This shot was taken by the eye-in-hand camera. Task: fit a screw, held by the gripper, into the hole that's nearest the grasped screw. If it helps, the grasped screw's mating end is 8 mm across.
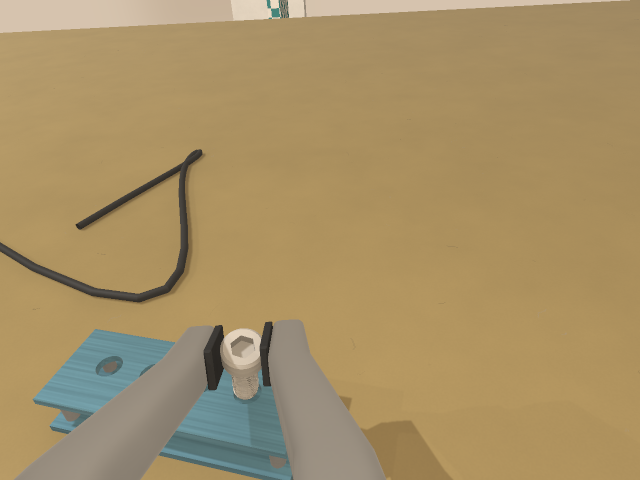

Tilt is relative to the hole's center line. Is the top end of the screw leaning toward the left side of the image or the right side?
Right side
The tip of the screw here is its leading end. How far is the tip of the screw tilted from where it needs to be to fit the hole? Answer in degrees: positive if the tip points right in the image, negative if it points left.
-3°
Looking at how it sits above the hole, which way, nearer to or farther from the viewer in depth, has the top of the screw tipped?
Toward the viewer
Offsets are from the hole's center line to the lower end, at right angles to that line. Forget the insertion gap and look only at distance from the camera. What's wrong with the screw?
Too close to the camera.
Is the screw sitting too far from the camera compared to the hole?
No
